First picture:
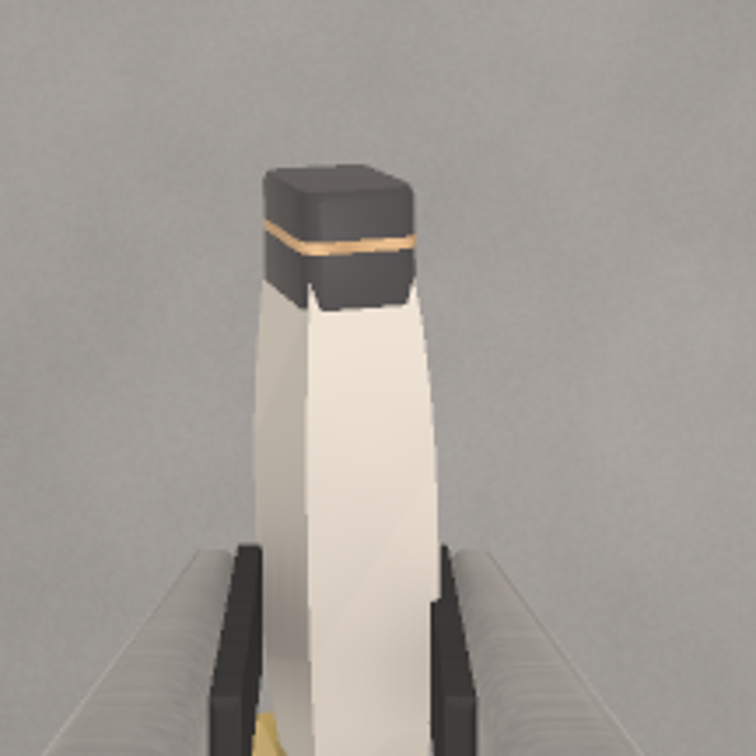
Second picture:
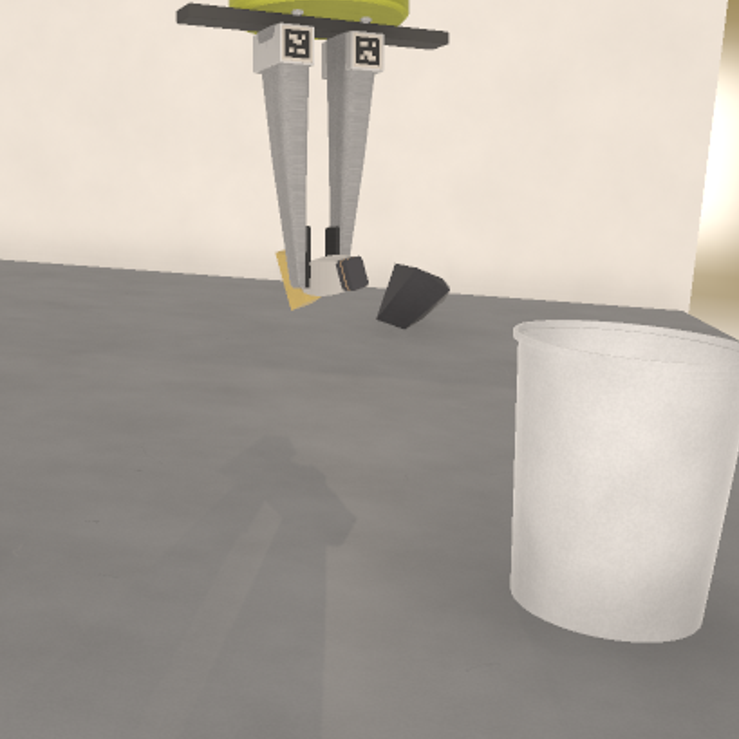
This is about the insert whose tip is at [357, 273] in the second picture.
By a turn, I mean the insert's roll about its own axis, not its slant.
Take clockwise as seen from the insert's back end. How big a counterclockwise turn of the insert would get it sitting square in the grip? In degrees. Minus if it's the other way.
16.7
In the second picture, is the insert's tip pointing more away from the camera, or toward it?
Toward
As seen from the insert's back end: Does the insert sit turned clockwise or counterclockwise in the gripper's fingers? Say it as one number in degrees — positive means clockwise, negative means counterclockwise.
16.7
